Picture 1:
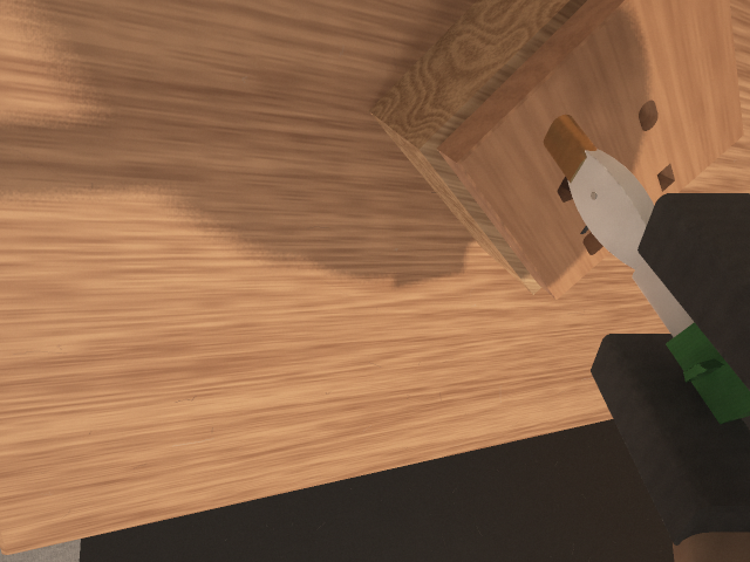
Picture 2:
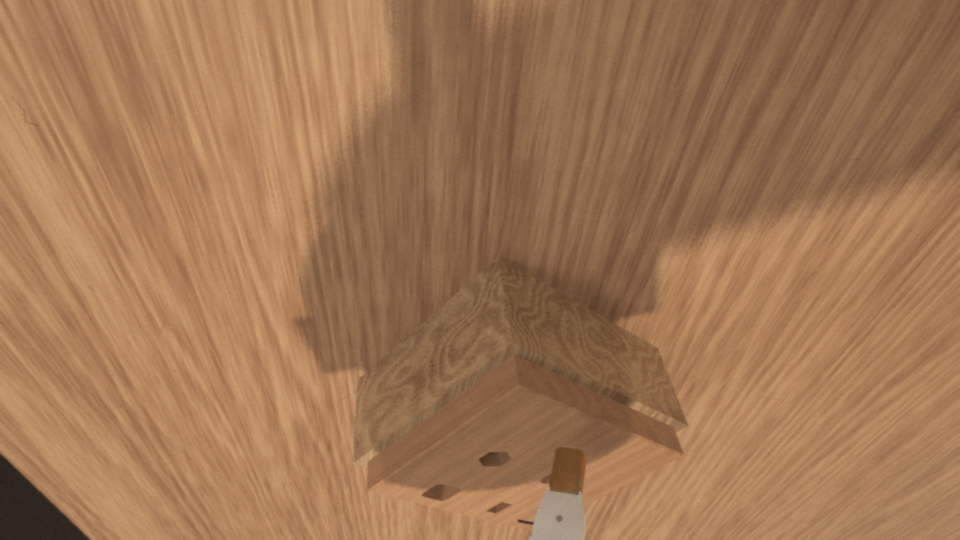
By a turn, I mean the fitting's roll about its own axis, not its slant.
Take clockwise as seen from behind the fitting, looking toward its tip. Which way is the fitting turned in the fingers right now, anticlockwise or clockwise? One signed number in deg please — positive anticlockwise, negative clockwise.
-1
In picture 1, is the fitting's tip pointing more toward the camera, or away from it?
Away
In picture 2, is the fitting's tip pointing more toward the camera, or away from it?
Away
